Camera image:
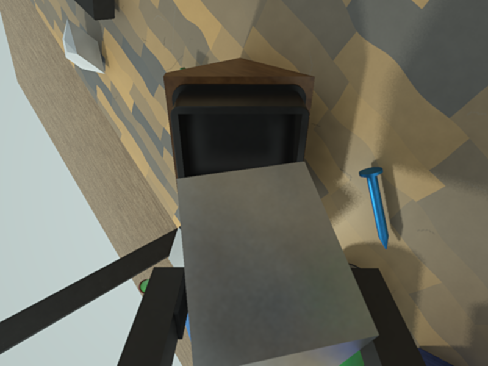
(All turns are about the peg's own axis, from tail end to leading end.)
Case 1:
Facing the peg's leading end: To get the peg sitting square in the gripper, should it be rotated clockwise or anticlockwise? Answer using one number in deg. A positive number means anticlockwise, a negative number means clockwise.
-2
